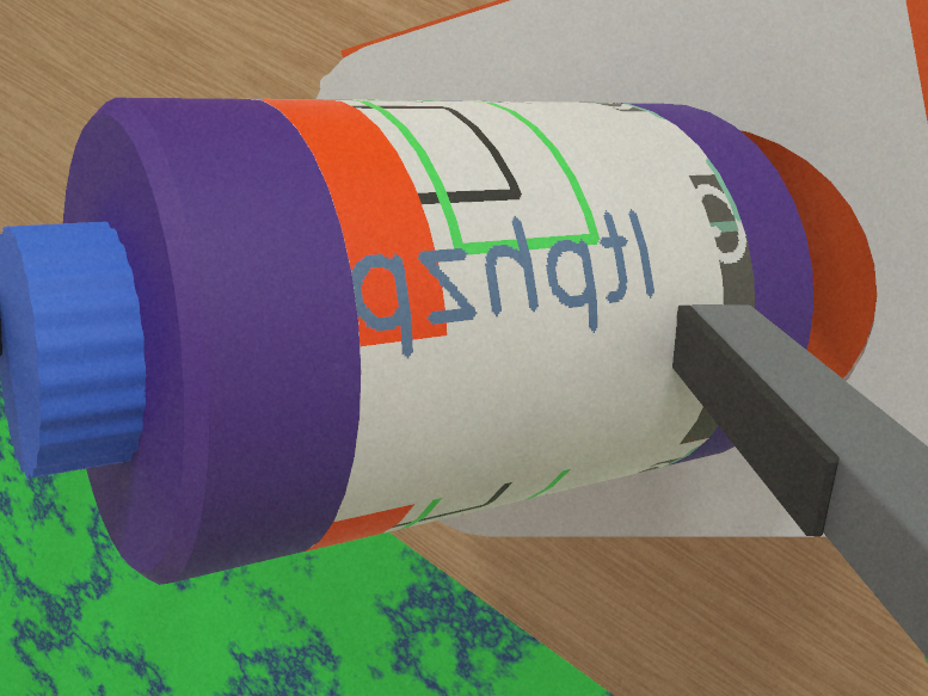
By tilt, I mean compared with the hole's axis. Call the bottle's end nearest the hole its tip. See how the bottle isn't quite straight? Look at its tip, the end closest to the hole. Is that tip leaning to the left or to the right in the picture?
Right
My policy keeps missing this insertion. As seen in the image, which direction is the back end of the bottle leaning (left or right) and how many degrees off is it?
Left, 32 degrees
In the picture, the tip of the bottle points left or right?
right
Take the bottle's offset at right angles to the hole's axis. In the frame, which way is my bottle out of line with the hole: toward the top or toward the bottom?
top
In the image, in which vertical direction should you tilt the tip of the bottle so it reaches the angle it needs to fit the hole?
Up
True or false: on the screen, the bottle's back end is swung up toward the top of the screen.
True
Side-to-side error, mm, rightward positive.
-2 mm
